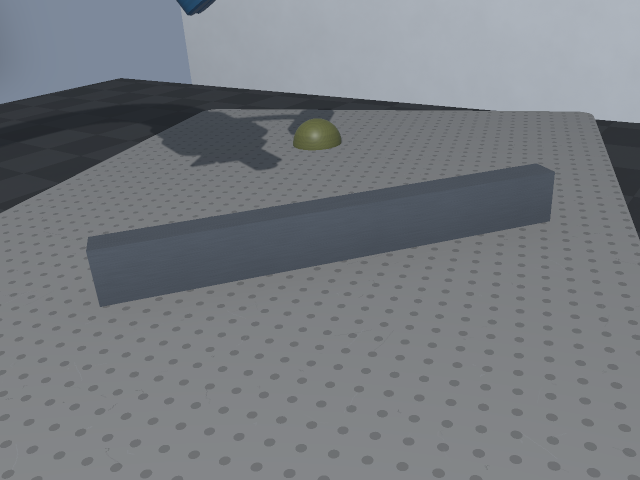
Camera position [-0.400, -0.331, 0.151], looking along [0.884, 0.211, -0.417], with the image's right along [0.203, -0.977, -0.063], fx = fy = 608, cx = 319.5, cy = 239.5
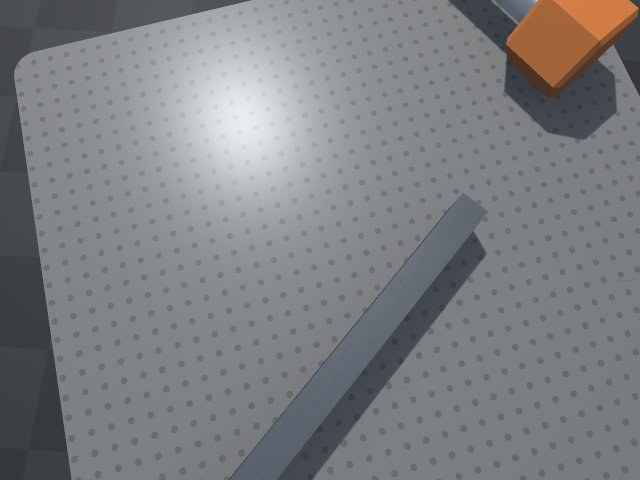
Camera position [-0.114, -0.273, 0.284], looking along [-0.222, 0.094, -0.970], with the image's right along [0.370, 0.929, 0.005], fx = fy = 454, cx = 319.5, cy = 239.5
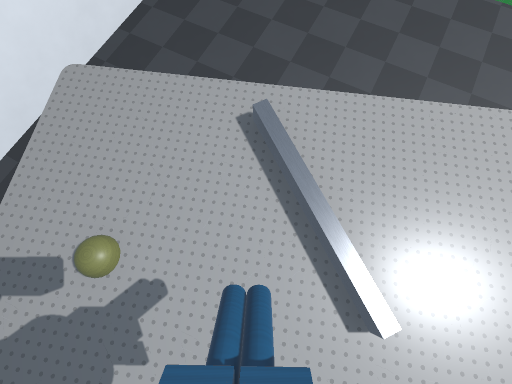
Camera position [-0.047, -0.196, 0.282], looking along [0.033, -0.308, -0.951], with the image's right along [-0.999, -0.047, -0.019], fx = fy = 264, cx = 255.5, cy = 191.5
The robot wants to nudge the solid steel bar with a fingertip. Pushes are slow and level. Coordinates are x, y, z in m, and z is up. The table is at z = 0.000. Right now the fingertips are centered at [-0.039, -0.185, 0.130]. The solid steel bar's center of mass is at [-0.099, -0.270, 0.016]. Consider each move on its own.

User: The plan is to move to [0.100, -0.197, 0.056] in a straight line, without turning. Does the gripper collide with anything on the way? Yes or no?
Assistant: No

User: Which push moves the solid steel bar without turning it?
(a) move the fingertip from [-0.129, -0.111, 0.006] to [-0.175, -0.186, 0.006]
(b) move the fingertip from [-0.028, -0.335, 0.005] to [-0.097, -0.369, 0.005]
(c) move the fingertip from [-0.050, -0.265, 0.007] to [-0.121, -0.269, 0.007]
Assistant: (c)

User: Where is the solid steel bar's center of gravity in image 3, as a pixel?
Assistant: [313, 205]

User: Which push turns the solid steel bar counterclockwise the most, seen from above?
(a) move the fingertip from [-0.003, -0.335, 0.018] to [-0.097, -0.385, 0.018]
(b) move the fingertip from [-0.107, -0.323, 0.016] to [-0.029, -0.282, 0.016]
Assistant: (b)
